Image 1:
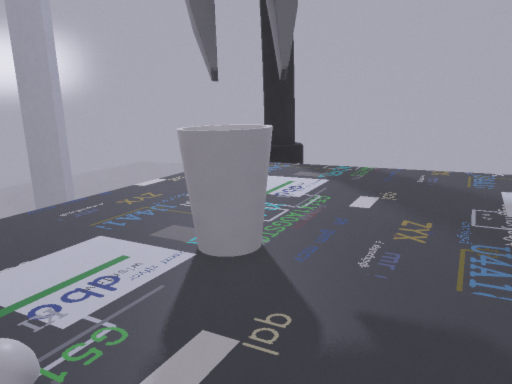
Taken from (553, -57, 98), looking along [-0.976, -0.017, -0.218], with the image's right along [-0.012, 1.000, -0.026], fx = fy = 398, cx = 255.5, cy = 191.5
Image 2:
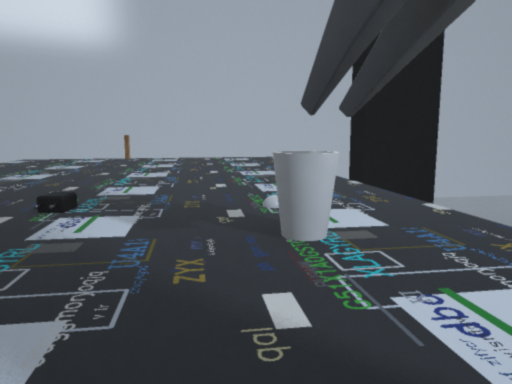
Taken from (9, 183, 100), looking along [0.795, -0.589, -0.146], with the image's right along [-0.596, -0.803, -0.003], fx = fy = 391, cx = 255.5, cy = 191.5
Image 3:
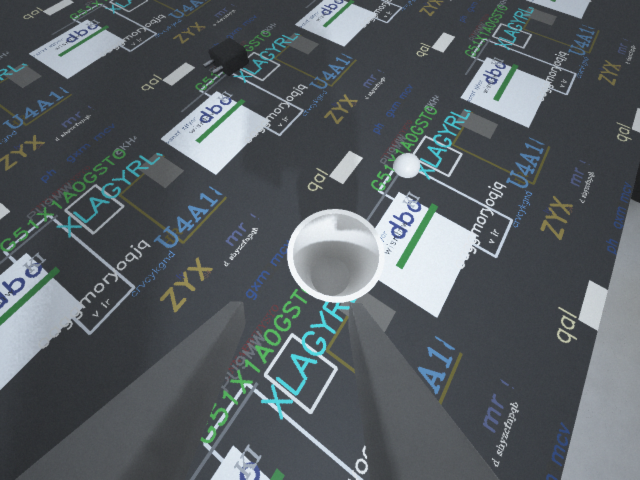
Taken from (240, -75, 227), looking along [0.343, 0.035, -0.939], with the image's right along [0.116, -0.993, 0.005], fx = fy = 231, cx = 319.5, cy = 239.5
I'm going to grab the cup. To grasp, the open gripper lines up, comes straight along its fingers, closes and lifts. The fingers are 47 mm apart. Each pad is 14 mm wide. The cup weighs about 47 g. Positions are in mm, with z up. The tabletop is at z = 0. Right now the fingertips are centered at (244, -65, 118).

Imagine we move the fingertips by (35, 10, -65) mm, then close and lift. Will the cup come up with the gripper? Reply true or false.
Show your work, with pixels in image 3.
Open fingertips: (268, 267) and (329, 268)
Their height above the table: 53 mm
Way in: a finger hits the cup at (334, 302).
Answer: false

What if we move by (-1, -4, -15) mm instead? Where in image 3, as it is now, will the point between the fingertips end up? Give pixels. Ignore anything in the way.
(306, 318)

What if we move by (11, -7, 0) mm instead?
(314, 289)
